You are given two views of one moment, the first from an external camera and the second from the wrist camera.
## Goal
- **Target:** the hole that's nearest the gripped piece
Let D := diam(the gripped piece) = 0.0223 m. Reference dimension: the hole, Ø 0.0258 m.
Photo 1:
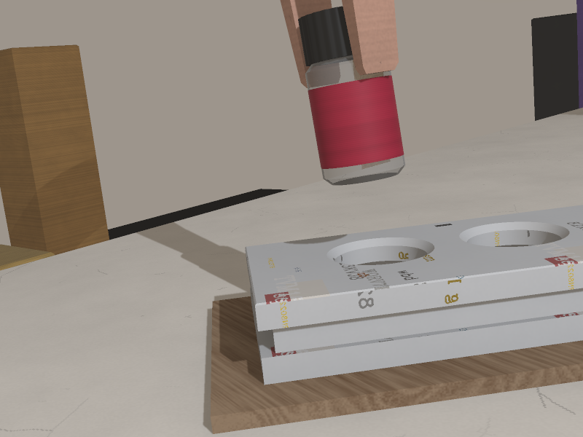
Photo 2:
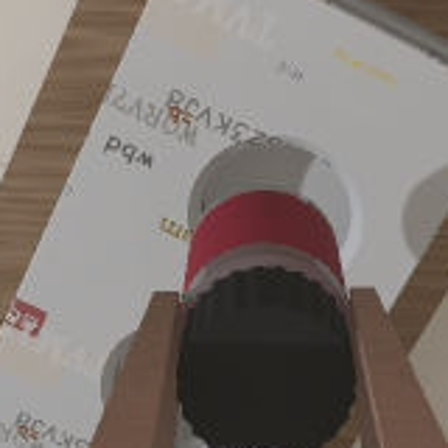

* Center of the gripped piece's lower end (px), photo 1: [365, 178]
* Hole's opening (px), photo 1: [380, 250]
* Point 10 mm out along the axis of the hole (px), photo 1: [377, 215]
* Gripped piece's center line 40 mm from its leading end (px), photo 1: [340, 28]
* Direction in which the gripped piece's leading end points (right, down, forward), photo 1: [0.17, 0.97, 0.14]
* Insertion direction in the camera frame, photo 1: [0.10, 0.97, 0.20]
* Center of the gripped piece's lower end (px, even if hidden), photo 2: [263, 250]
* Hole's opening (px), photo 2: [275, 219]
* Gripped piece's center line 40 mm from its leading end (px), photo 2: [266, 371]
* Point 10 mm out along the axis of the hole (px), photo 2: [270, 242]
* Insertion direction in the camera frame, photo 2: [0.05, -0.39, 0.92]
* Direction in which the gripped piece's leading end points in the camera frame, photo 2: [-0.04, -0.37, 0.93]
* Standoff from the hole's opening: 20.7 mm
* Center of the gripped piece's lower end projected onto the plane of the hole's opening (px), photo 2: [273, 202]
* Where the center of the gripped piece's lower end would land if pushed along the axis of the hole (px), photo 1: [371, 252]

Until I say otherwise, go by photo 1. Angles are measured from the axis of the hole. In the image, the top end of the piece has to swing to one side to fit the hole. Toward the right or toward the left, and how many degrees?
Toward the right, 4°

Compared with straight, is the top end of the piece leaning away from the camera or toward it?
Away

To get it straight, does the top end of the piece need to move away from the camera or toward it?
Toward

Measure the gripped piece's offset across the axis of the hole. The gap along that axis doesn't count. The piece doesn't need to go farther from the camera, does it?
Yes, it does.

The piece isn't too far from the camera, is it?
No, it isn't.

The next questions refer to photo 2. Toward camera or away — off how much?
3.1 mm toward the camera.

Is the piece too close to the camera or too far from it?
Too close

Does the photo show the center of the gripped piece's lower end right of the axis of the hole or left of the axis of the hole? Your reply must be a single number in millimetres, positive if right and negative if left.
-0.8

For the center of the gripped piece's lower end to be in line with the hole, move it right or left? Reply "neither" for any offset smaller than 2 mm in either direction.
neither
